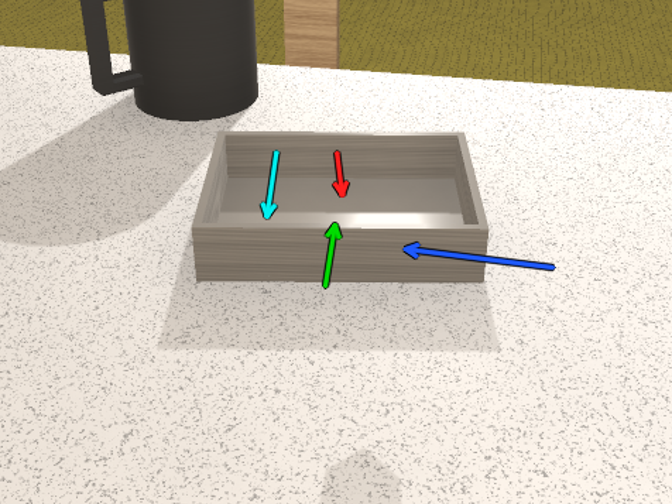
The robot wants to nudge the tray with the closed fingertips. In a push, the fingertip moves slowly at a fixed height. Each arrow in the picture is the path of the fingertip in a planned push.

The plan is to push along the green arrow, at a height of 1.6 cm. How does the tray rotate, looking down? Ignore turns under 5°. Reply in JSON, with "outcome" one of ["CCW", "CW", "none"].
{"outcome": "none"}
